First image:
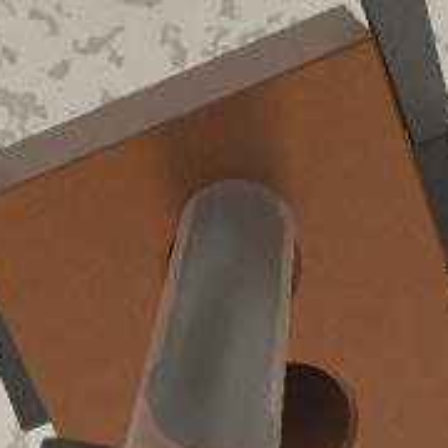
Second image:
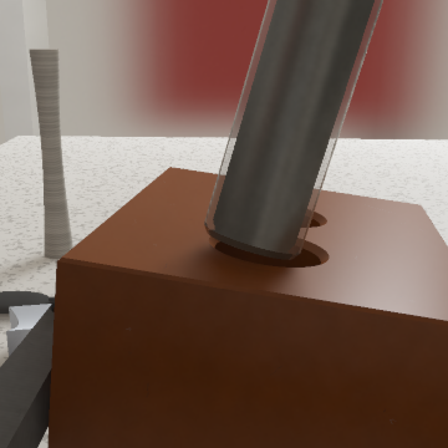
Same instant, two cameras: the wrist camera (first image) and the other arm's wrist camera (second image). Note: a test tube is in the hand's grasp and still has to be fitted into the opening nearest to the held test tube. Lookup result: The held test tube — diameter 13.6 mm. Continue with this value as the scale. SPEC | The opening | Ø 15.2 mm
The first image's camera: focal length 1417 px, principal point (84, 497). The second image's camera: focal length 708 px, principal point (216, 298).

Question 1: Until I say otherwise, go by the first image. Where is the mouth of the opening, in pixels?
(229, 267)
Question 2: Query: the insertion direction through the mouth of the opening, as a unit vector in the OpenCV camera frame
[0.06, -0.42, 0.91]
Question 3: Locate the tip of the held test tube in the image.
(236, 230)
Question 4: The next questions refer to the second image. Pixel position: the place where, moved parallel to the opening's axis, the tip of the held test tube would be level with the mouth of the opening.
(249, 252)
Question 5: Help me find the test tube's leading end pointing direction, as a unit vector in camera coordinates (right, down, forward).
[-0.28, 0.93, 0.25]
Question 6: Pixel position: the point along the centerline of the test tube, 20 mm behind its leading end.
(295, 96)
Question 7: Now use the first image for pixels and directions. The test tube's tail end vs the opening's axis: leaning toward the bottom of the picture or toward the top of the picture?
down
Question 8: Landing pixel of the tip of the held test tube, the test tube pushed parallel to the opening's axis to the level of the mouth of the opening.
(236, 227)
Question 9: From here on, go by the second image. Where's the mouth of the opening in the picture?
(268, 247)
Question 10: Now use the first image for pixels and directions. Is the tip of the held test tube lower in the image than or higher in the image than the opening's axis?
higher
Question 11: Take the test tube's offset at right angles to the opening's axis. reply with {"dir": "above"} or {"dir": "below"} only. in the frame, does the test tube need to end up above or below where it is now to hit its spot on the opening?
{"dir": "below"}
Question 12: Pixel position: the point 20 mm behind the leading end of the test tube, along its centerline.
(225, 306)
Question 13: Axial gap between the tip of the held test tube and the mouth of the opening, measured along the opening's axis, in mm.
1 mm
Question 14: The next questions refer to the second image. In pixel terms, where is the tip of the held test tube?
(250, 244)
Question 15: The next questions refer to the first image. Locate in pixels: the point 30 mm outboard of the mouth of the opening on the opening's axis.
(238, 348)
